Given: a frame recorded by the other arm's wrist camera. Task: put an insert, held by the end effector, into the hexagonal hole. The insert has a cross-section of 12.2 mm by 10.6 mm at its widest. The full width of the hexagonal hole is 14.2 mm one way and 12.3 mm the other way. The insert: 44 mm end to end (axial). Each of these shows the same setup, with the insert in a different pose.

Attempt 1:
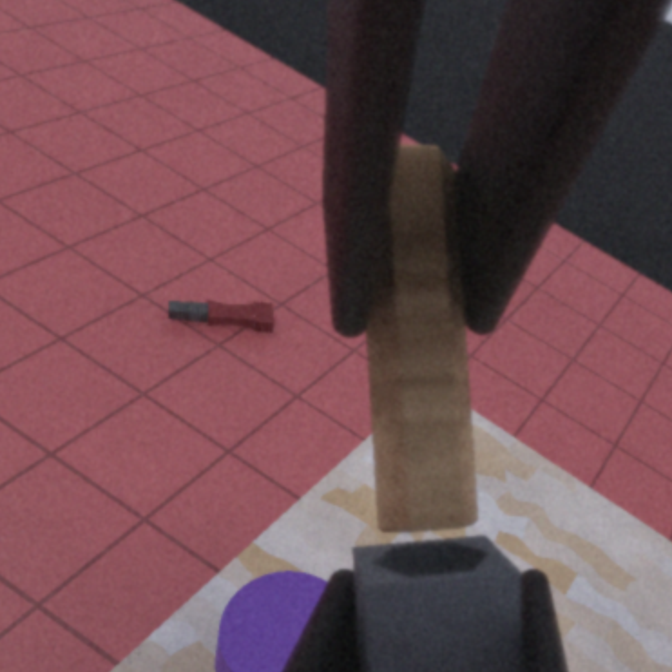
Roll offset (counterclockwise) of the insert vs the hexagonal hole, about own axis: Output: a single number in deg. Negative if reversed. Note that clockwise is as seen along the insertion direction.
0

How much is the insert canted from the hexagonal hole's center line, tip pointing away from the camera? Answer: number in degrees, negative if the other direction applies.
-11

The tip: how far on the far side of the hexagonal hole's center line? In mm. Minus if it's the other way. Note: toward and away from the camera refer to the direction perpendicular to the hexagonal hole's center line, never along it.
1.9

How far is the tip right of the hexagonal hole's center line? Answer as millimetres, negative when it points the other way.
-0.2
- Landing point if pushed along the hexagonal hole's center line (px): [430, 553]
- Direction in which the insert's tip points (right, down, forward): [0.07, 1.00, -0.05]
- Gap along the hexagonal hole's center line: 3.1 mm

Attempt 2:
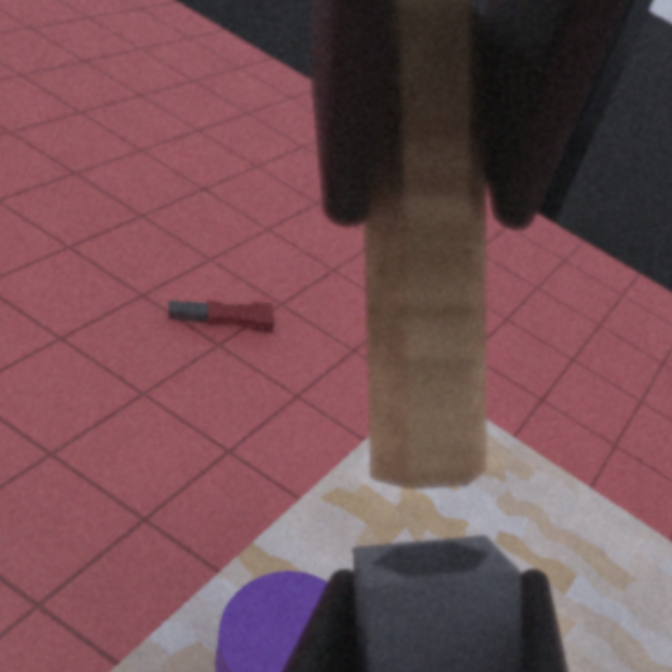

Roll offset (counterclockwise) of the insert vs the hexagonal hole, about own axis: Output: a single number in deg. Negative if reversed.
1

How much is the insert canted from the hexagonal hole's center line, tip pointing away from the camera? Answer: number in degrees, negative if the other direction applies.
1

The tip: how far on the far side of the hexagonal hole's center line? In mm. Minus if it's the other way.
-8.7

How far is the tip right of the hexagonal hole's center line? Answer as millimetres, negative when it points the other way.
0.0
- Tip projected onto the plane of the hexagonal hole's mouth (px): [432, 583]
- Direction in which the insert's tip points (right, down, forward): [0.00, 0.99, 0.16]
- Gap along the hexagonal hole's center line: 11.3 mm
